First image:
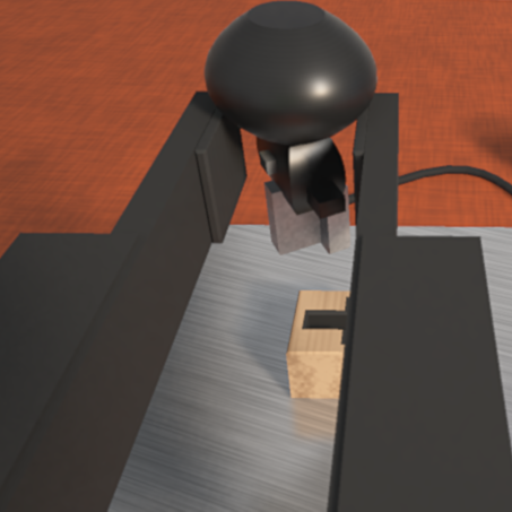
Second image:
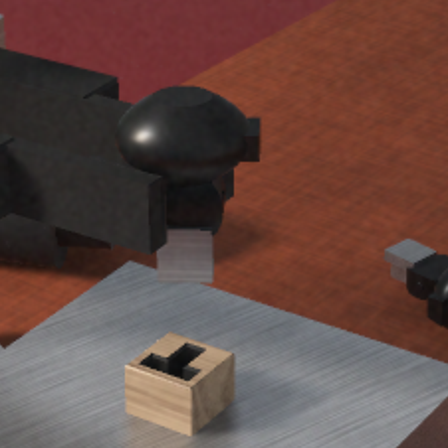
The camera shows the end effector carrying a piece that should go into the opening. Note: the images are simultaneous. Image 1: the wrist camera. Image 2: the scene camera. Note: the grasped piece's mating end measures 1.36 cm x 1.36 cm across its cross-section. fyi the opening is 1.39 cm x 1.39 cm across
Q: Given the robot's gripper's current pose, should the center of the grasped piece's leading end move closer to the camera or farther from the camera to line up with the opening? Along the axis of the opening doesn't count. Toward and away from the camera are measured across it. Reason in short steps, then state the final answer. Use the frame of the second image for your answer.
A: The second image: lower end at (187,270), opening at (179,359)
The first image: lower end at (306,240), opening at (337,319)
Let g be the gap along the axis, d the offset away from the second image's camera, and s the offset to the right in the second image
s ≈ 2.2 mm
In the second image it looks 22.2 mm out along the axis: 0.85 g + 0.53 d = 22.2
In the first image it looks -5.3 mm across the axis (right is positive): -0.89 d - 0.45 s = -5.3
Solving: g = 23.1 mm, d = 4.8 mm
Answer: Closer

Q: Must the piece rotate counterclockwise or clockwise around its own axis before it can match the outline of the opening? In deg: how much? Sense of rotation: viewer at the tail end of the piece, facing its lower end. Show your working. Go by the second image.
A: Across its lower end, its midline runs from (161,270) to (213,271)
Matched to the opening, that would run from (166,264) to (209,277)
So it's rolled about 29° counterclockwise
Answer: Clockwise, 29 degrees

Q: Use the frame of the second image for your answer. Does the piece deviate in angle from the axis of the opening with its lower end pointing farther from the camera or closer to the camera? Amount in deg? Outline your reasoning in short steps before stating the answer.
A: Lower end at (187,270)
30 mm back along its center line: (184,163)
If it were straight, that would be at (186,164)
The difference has a component of 0.6 px farther from the camera
At about 1.81 px/mm, that's 0.6 / 1.81 = 0.3 mm
Its tail end leans asin(0.3 / 30) = 1° that way, so its lower end points closer to the camera
Answer: Closer, 1 degree
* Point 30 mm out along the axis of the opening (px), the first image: (331,210)
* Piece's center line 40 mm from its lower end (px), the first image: (290,59)
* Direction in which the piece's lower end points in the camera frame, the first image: [-0.01, 0.84, 0.55]
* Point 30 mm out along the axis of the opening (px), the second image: (178,256)
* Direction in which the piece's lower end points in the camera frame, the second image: [0.02, 0.89, 0.46]
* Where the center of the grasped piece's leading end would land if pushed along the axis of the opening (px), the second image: (188,348)
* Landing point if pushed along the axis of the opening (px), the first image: (313,322)
